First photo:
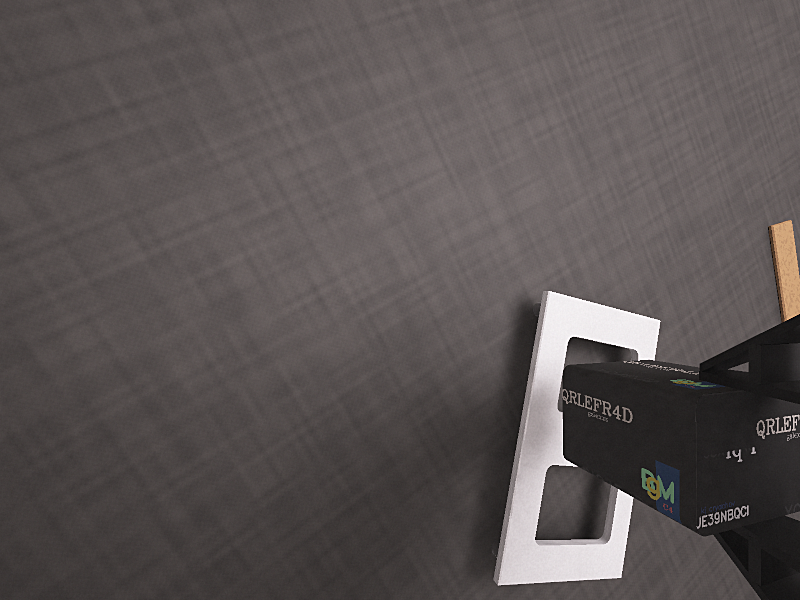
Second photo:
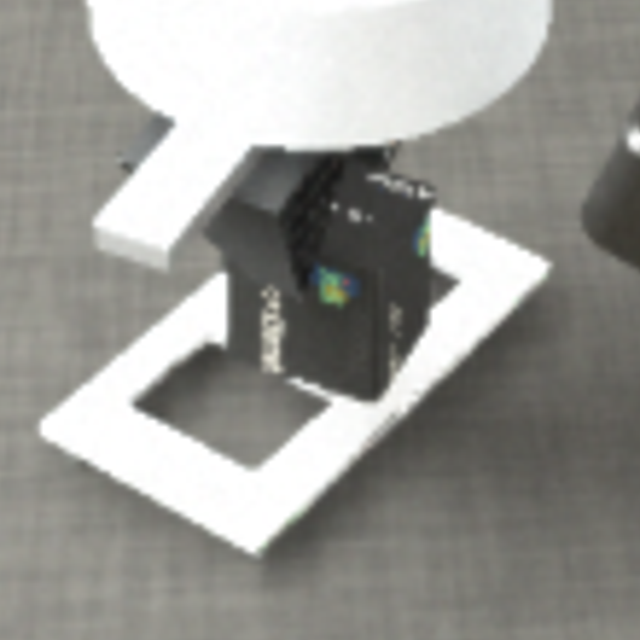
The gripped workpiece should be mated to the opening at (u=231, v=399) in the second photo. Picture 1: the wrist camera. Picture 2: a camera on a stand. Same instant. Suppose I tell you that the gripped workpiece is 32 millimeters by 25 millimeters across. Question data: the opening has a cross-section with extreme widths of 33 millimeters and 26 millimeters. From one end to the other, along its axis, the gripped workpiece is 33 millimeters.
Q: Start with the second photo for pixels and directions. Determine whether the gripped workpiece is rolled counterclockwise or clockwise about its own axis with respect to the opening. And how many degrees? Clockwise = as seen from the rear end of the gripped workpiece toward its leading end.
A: Counterclockwise, 11.7°
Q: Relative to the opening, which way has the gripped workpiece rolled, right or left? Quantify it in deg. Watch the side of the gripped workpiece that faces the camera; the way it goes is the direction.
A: Right, 11.7°
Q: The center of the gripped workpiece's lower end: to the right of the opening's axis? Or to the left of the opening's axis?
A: Right
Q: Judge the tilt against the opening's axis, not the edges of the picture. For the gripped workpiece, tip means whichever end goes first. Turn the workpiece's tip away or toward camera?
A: toward
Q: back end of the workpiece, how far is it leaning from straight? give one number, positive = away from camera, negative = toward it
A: -1.8°
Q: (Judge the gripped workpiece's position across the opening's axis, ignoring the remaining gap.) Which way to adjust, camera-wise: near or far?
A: Far.
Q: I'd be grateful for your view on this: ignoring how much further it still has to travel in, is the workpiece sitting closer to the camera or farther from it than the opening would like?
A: closer
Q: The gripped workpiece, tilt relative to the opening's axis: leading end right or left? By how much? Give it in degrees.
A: Left, 1.5°
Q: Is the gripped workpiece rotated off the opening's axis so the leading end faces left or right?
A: Left
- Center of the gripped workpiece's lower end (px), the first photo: [611, 408]
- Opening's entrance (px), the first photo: [599, 380]
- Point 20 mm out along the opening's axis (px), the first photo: [657, 394]
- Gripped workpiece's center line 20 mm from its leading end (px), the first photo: [688, 433]
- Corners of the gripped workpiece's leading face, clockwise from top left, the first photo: [562, 365], [655, 359], [656, 447], [562, 462]
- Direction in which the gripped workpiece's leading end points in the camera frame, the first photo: [-0.30, 0.01, 0.96]
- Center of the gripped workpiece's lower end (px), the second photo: [327, 337]
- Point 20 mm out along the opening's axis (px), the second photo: [227, 320]
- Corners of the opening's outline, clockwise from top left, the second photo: [120, 403], [209, 327], [341, 396], [254, 476]
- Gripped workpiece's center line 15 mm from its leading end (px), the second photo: [328, 276]
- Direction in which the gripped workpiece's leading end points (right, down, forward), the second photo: [-0.06, 0.85, 0.52]
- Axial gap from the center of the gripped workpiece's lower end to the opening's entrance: 22 mm
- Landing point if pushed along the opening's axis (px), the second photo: [329, 425]
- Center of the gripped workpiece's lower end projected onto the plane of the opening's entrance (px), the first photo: [552, 389]
